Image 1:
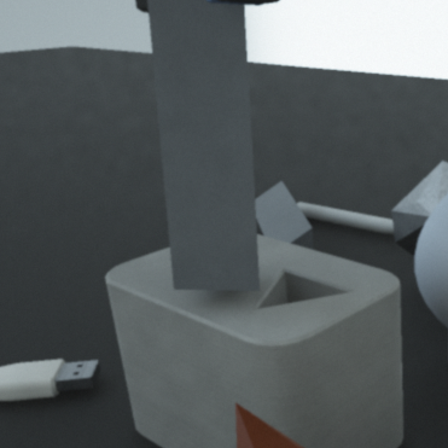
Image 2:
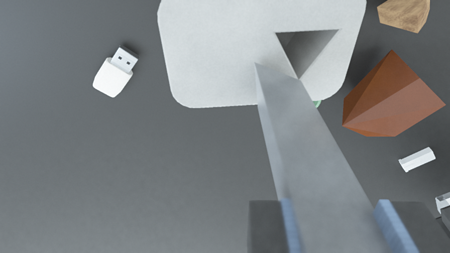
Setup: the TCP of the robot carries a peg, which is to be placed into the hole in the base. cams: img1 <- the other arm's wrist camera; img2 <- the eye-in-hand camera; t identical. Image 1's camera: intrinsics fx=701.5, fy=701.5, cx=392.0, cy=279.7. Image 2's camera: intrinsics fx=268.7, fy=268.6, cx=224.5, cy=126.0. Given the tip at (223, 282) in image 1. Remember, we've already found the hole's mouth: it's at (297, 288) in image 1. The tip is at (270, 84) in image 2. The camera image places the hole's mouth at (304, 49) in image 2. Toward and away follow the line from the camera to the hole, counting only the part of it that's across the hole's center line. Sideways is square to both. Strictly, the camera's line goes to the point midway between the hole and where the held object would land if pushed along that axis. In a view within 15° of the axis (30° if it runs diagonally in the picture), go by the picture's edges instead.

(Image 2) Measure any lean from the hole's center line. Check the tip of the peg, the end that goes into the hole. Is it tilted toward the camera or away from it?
Away from it
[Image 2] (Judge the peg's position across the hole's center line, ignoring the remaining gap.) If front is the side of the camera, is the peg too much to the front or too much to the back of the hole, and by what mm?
Too much to the back, 5.7 mm.
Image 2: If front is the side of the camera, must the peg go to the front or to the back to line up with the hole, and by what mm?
To the front, 5.7 mm.
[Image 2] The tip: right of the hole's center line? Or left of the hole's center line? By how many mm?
left, 18.6 mm
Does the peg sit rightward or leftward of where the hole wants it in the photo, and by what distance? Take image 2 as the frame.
Leftward, 18.6 mm
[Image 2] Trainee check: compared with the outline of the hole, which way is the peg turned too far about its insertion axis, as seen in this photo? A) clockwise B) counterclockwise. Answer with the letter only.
A
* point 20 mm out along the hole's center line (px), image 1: (291, 218)
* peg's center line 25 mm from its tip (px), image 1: (217, 189)
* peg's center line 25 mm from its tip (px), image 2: (281, 115)
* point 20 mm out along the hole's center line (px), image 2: (320, 73)
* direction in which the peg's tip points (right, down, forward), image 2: [-0.02, -0.57, 0.82]
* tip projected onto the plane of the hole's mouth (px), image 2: (269, 80)
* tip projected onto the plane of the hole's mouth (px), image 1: (225, 294)
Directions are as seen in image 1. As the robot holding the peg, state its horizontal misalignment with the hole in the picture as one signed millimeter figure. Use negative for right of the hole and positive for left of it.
+19.3 mm
